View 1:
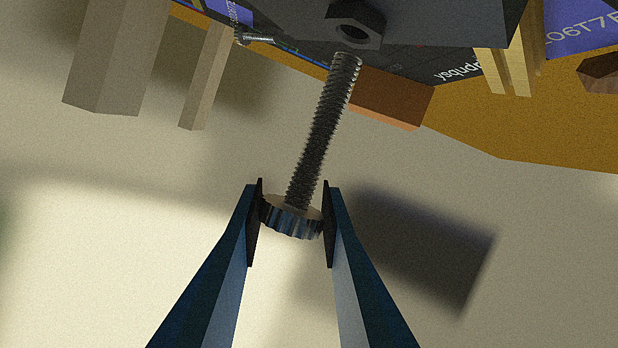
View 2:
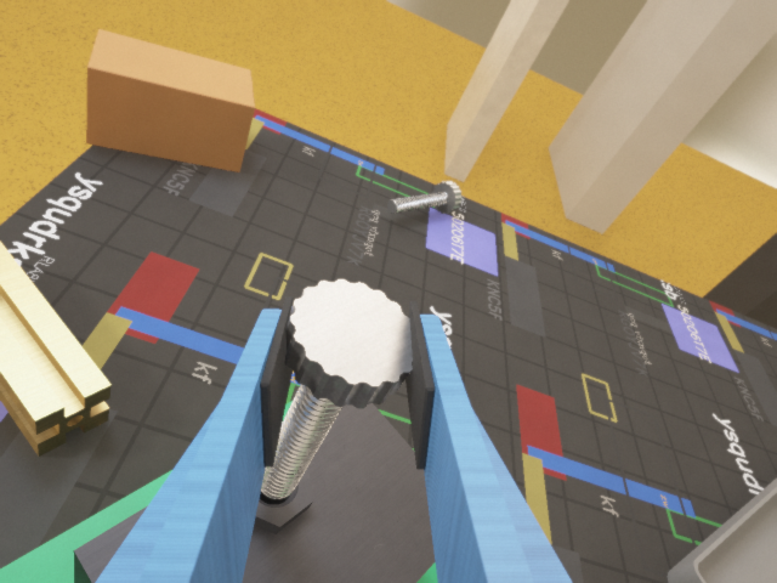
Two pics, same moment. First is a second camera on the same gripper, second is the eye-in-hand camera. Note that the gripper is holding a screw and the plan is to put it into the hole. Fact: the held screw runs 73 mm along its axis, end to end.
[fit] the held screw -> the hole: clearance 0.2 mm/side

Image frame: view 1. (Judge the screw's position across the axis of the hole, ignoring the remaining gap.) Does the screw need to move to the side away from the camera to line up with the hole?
Yes

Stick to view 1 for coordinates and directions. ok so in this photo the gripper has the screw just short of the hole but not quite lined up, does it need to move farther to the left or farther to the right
farther to the left

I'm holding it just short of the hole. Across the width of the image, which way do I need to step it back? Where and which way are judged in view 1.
To the left.
